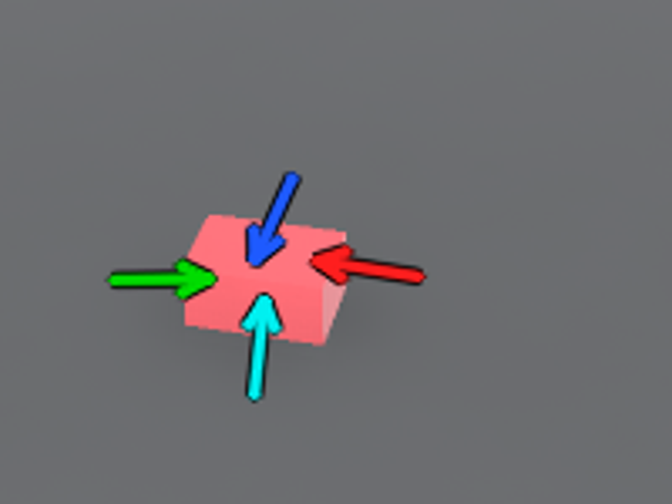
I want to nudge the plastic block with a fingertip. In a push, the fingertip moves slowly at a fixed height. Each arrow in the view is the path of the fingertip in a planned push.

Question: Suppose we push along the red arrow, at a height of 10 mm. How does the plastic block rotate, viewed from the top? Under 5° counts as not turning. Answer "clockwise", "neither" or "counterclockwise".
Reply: counterclockwise
